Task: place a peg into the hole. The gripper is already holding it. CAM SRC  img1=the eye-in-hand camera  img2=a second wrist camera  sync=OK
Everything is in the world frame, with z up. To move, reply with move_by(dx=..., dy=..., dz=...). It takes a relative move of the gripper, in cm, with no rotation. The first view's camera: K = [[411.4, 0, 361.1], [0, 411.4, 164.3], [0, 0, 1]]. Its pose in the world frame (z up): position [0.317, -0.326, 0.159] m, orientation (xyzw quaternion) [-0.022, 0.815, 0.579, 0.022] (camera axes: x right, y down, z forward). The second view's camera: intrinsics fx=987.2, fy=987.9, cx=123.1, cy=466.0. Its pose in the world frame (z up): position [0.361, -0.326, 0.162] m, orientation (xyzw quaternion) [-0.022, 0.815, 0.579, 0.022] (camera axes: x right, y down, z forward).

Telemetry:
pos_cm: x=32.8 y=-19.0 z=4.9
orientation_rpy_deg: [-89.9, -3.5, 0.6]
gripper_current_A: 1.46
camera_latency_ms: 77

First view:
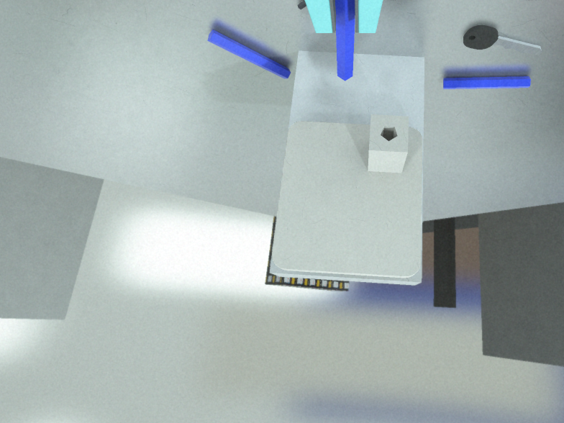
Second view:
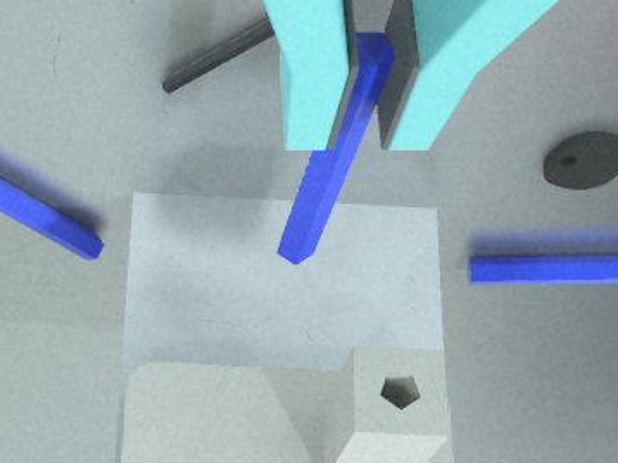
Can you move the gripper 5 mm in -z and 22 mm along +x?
move_by(dx=2.2, dy=0.0, dz=-0.5)
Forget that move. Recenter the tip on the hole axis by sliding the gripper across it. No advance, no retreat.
move_by(dx=-2.4, dy=0.0, dz=2.7)
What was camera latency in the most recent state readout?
77 ms
